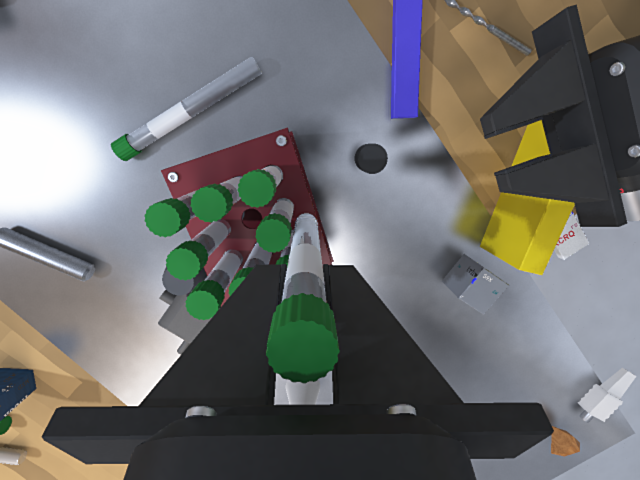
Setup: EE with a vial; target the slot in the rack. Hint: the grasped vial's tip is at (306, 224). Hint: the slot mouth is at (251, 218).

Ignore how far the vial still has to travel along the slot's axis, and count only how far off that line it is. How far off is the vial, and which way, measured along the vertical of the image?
3 mm toward the top
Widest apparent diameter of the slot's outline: 22 px
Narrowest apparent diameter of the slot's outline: 20 px
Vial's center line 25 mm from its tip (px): (305, 237)
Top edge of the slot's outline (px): (251, 208)
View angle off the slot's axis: 16°
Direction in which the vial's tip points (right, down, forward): [-0.02, -0.28, 0.96]
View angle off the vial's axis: 13°
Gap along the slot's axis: 26 mm
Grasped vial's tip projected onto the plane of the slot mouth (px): (306, 213)
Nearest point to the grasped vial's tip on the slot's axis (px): (243, 229)
